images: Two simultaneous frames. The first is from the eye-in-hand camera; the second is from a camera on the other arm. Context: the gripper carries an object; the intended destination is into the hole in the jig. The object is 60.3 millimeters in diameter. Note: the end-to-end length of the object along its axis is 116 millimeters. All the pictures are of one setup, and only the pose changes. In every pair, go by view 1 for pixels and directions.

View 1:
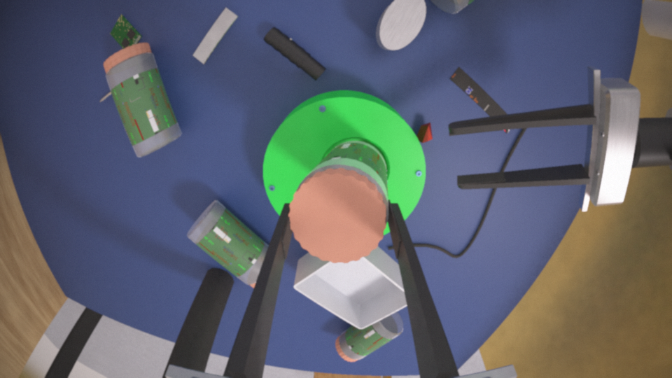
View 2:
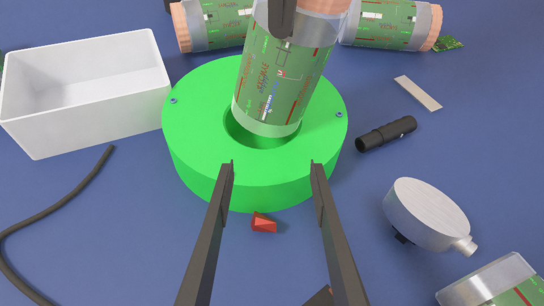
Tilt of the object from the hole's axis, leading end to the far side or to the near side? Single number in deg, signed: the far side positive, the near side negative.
11

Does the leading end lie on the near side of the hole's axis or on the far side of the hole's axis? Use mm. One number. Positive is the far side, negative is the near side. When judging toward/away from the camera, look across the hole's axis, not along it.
-2.4
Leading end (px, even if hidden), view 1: (355, 171)

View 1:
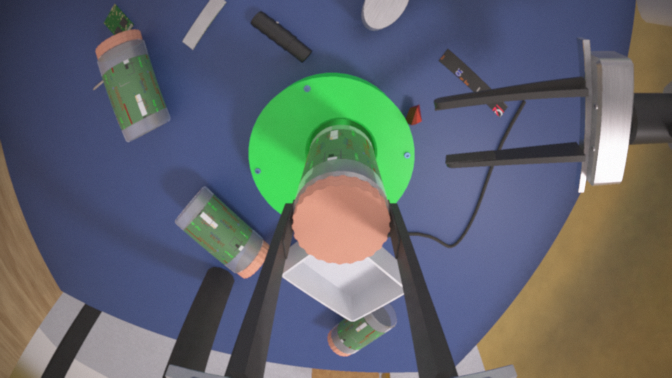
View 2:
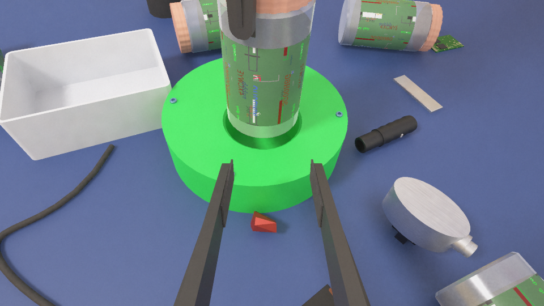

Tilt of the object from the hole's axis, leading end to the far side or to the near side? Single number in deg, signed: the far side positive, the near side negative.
0

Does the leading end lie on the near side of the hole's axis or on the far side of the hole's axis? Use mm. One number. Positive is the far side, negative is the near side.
0.0
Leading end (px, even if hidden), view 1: (341, 155)

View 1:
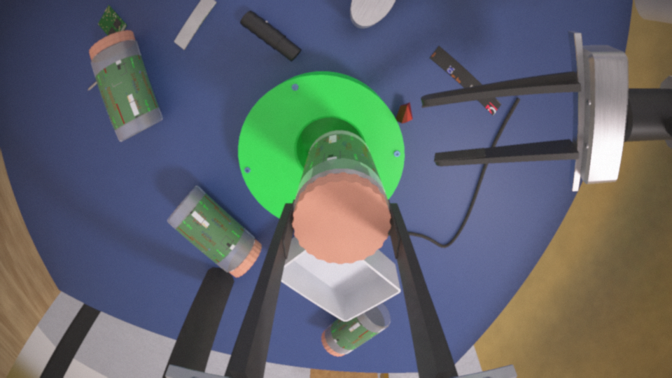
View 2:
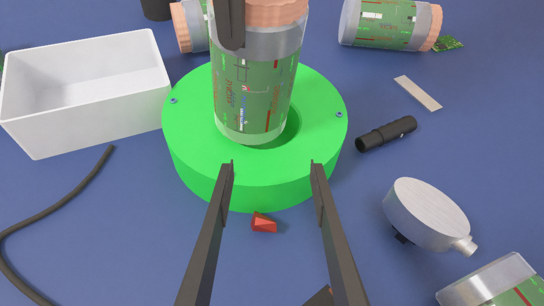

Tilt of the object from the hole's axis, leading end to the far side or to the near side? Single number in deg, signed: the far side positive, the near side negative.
4

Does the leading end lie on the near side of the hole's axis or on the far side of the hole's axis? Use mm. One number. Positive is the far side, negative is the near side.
7.2
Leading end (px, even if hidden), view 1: (339, 160)

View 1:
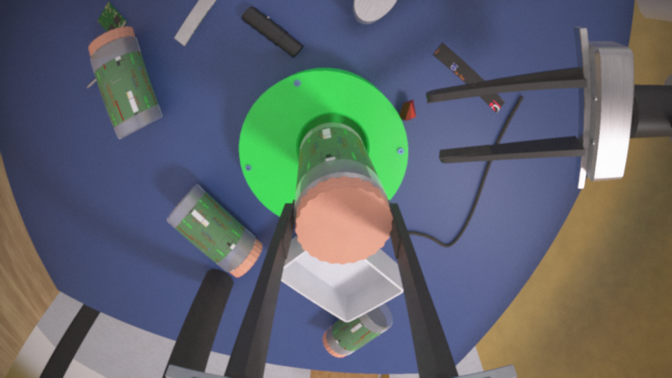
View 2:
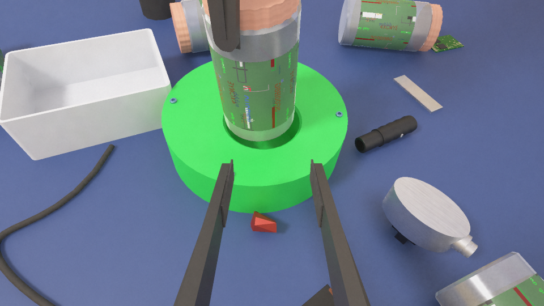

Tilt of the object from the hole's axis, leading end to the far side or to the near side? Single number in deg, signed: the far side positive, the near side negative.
-1

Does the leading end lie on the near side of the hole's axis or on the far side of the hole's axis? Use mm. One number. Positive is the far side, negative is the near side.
3.3
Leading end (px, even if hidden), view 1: (331, 152)

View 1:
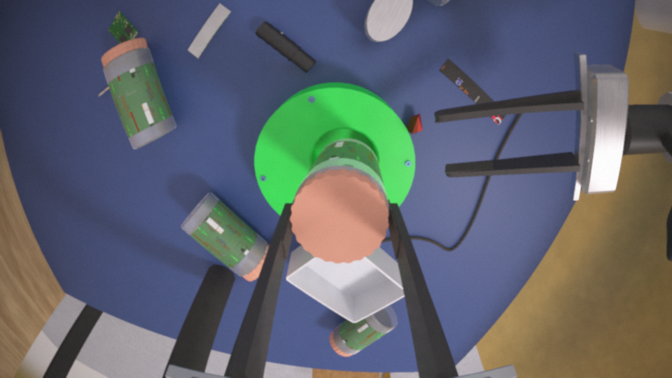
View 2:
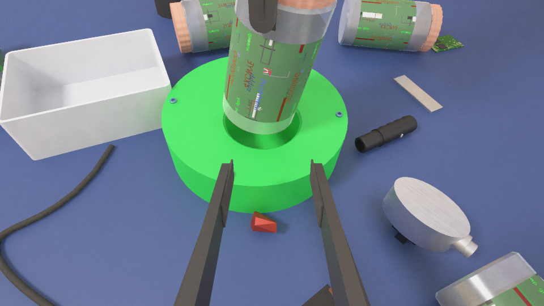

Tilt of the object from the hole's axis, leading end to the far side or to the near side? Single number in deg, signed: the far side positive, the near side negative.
9

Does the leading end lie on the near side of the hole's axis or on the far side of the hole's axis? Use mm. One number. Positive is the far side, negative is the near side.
3.3
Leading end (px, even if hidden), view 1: (347, 169)

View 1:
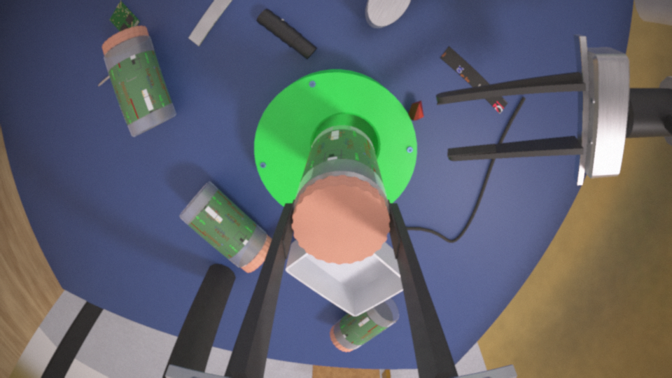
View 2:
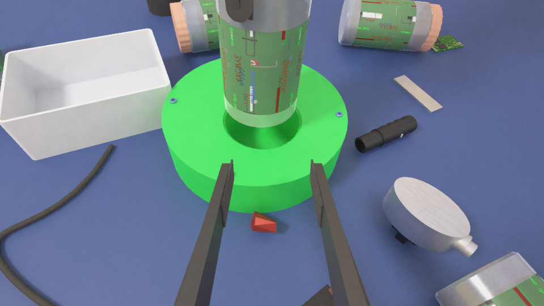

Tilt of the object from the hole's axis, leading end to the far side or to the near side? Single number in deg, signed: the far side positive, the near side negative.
0

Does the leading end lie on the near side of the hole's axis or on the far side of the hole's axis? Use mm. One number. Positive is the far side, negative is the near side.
3.4
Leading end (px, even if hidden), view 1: (342, 155)
